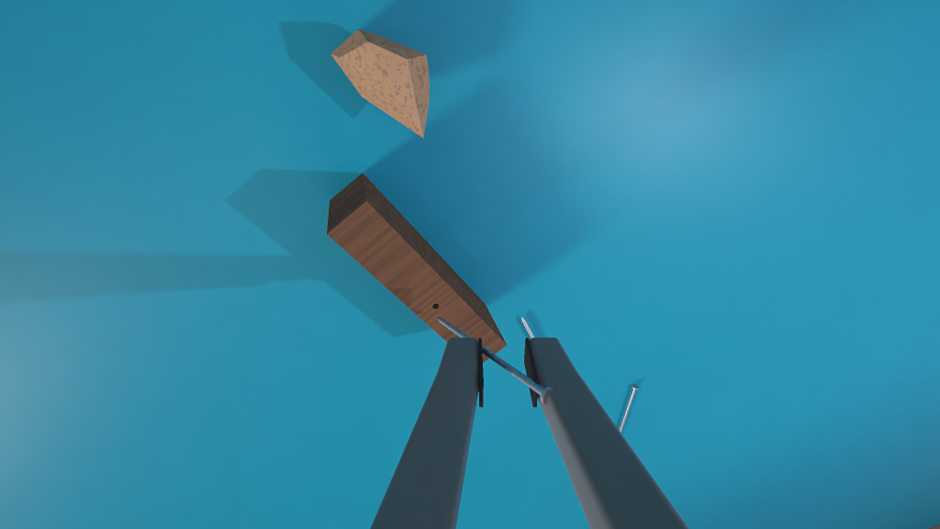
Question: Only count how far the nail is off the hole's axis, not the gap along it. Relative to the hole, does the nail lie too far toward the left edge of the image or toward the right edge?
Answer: It lies too far toward the left edge.
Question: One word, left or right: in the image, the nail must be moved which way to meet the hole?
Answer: right
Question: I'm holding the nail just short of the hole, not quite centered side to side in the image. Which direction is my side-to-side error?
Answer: Leftward.
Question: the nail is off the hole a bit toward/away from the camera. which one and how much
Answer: away, 2.0 mm
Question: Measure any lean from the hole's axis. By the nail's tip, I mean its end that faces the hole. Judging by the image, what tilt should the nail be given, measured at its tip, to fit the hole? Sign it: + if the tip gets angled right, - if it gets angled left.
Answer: 20°
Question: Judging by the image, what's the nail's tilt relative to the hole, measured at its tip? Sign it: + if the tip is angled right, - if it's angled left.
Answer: -20°
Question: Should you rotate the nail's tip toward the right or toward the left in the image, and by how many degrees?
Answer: Toward the right, 20°
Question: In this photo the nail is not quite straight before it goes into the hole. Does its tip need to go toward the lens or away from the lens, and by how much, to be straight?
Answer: Toward the lens, 7°
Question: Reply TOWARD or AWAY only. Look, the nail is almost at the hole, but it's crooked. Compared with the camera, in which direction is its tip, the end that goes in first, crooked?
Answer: AWAY
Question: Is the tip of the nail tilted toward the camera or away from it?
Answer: away
